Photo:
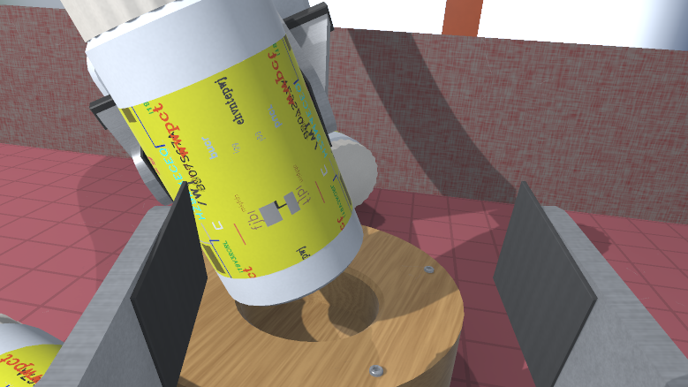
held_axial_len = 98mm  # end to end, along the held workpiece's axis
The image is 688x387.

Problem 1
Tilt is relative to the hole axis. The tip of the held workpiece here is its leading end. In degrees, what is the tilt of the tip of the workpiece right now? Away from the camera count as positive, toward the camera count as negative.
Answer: +4.9°
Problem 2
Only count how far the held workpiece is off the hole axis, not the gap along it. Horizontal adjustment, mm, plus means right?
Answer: 5.8 mm
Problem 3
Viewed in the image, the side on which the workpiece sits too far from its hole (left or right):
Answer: Left
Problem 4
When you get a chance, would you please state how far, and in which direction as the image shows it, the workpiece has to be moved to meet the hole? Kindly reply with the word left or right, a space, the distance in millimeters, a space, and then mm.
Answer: right 5.8 mm
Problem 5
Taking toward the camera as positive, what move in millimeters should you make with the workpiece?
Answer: -6.7 mm
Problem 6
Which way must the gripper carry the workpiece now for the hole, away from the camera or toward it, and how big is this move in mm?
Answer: Away from the camera, 6.7 mm.
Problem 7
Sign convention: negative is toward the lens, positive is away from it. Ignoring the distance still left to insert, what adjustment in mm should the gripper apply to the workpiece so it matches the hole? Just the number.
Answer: 6.7
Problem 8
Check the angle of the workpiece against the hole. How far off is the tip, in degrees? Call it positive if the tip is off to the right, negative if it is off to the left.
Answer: +24.1°
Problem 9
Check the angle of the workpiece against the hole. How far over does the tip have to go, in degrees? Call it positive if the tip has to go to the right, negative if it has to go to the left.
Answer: -24.1°
